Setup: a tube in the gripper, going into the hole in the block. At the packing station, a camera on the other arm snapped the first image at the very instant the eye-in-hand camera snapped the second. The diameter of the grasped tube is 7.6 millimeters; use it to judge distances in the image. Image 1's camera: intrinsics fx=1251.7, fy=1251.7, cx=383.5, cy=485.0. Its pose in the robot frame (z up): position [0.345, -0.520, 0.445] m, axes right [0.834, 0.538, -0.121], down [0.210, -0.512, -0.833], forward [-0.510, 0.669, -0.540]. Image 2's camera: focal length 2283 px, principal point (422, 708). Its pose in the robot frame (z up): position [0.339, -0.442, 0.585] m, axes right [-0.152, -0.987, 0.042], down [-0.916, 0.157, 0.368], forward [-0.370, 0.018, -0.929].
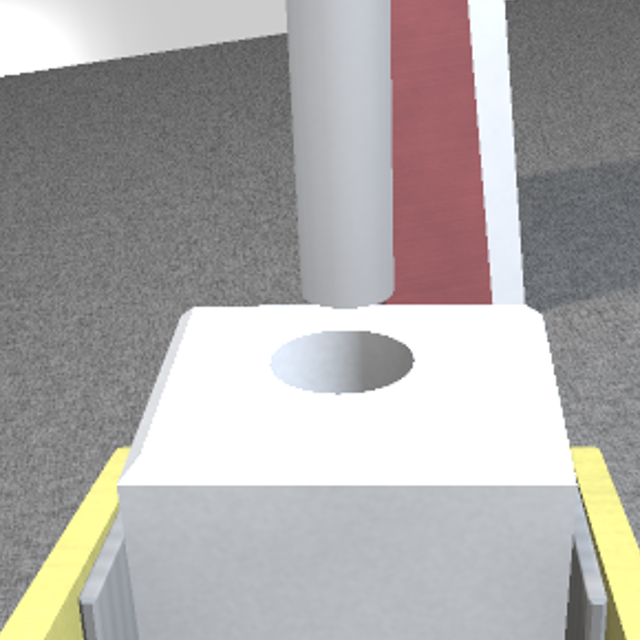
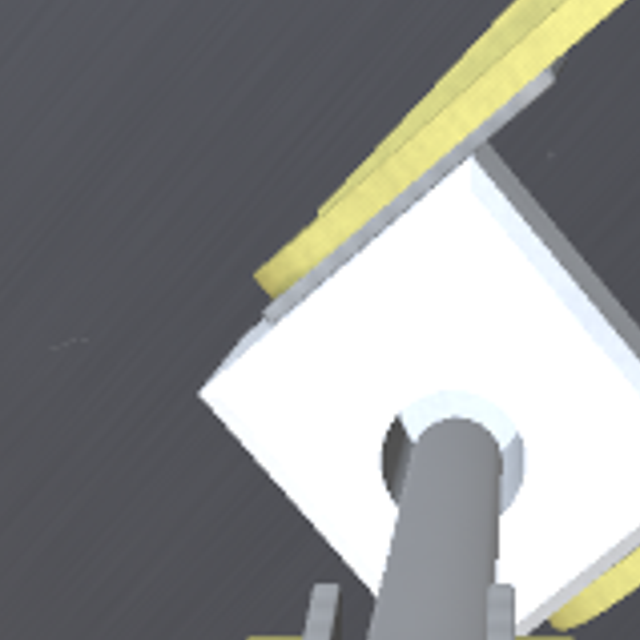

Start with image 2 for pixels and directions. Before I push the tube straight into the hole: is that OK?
Yes. It's lined up and straight, so guide it straight in.
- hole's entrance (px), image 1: (342, 360)
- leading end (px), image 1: (347, 290)
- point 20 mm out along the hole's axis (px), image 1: (334, 128)
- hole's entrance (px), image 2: (453, 462)
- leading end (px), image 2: (456, 462)
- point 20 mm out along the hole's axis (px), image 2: (445, 513)
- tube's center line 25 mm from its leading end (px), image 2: (446, 533)
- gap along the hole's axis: 7.0 mm
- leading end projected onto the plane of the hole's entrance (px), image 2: (458, 446)
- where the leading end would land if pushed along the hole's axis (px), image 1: (349, 367)

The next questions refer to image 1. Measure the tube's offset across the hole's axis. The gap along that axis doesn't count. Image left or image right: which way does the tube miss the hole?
Image right

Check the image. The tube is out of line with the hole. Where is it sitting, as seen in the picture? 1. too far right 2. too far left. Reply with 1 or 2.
1
